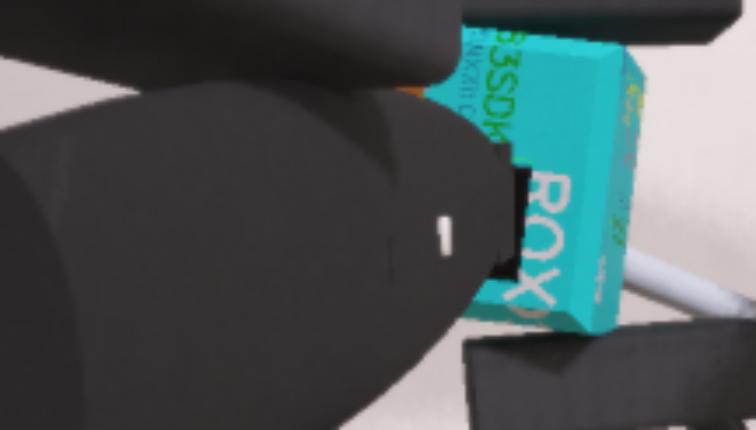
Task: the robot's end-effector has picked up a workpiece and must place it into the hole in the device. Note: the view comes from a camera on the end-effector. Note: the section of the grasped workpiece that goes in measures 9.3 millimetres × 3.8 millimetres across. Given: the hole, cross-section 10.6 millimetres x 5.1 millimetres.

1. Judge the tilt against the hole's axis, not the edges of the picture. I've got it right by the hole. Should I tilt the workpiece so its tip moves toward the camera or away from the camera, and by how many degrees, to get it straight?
Tip toward the camera, 9°
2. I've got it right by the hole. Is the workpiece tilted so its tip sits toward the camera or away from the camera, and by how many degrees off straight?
Tip away from the camera, 9°
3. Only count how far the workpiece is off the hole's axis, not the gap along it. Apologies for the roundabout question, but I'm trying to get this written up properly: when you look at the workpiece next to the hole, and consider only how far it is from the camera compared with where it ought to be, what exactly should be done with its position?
Move it farther from the camera
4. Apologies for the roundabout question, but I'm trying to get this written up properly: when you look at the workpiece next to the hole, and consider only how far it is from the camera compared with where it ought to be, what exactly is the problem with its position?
It's too close to the camera
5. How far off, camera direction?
1.3 mm too close to the camera.
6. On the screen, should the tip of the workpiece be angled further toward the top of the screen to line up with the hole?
No
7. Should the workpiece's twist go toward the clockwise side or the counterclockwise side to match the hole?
clockwise
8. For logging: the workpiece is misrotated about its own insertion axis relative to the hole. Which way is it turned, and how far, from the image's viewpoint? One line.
counterclockwise 6 degrees
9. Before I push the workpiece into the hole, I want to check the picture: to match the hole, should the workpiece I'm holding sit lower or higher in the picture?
lower
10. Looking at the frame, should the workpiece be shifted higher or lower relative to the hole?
Lower
